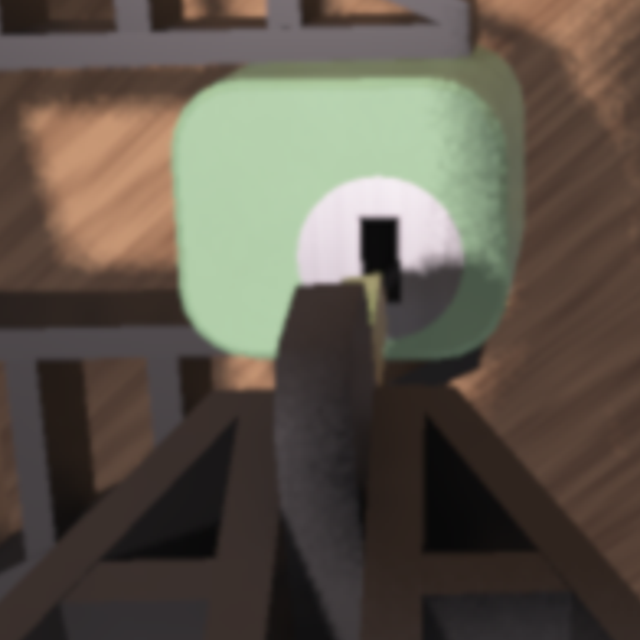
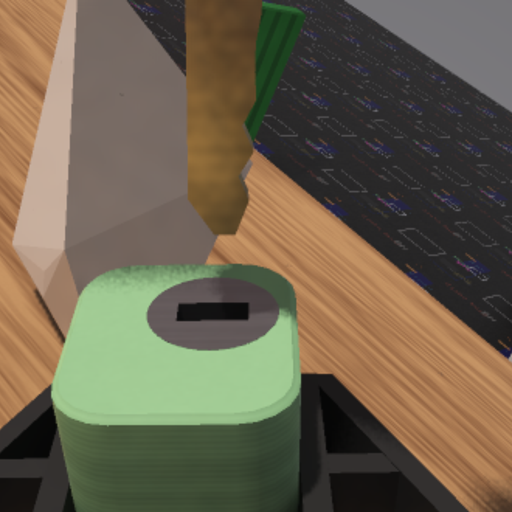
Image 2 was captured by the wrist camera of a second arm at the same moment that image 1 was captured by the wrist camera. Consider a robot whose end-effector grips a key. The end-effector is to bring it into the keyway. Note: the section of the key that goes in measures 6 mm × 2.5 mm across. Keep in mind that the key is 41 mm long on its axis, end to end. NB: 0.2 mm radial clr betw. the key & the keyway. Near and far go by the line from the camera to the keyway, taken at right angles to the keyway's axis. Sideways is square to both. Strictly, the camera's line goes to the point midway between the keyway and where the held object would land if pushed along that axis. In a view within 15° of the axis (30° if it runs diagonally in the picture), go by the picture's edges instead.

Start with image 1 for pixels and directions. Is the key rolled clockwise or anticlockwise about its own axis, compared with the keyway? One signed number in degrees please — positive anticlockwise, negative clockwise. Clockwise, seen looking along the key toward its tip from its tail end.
2
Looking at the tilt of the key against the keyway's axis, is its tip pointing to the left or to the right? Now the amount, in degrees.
left, 5 degrees
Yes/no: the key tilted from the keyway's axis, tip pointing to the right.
no
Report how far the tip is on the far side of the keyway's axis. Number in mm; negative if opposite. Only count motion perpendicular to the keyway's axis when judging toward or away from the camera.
1.2
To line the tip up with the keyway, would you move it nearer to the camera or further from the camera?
nearer
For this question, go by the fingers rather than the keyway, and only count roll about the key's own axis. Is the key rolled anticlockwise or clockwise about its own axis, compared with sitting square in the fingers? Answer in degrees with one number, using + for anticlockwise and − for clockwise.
3
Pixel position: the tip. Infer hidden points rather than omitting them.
[366, 306]
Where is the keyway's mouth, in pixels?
[380, 259]
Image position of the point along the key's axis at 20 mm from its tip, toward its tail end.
[350, 408]
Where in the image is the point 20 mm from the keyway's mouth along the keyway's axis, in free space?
[339, 332]
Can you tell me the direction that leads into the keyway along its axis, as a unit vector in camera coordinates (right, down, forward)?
[0.06, -0.28, 0.96]
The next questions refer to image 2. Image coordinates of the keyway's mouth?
[213, 312]
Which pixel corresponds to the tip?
[224, 228]
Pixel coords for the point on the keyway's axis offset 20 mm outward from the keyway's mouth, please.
[200, 90]
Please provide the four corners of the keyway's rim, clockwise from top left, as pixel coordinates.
[178, 303], [248, 302], [248, 320], [176, 321]
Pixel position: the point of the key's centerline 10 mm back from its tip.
[226, 108]
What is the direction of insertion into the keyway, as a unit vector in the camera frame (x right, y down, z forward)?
[0.02, 0.78, 0.62]
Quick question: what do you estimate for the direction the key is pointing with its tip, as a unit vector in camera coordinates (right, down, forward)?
[-0.02, 0.83, 0.55]
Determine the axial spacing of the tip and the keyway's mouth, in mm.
8.3 mm
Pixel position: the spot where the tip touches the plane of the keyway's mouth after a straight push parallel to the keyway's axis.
[228, 311]
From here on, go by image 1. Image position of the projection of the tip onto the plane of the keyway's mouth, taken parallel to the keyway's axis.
[382, 278]
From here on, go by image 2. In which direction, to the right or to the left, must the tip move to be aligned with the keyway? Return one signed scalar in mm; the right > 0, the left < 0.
-1.4
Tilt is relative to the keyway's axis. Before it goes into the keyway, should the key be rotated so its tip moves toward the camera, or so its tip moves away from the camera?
It should be rotated so its tip moves away from the camera.
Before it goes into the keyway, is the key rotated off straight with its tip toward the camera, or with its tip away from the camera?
It's rotated with its tip toward the camera.
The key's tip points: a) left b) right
a
